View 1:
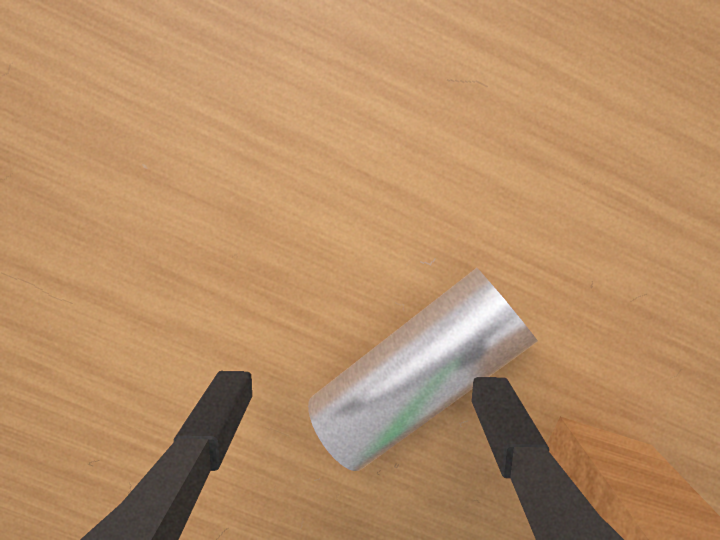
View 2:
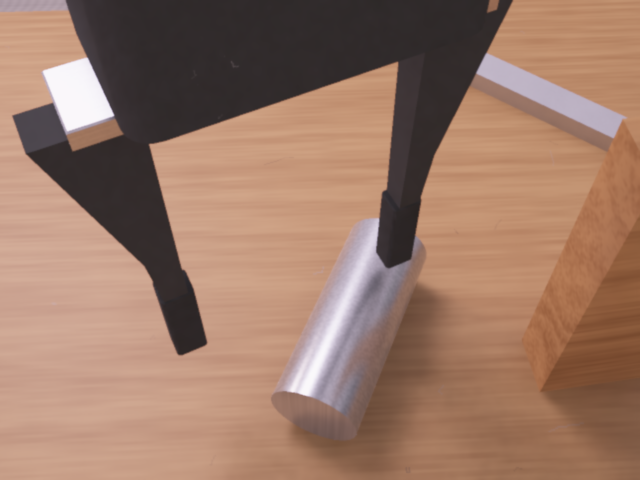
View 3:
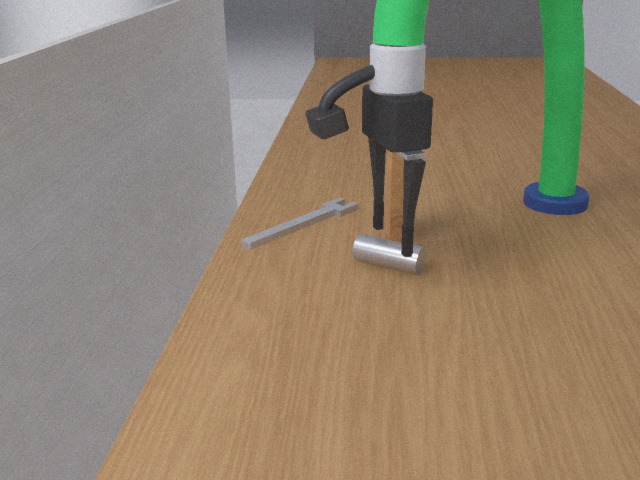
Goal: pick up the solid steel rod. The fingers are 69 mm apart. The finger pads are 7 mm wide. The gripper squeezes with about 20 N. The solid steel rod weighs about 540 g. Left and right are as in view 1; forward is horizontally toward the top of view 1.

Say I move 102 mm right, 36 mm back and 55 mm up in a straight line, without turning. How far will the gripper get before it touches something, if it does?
All the way
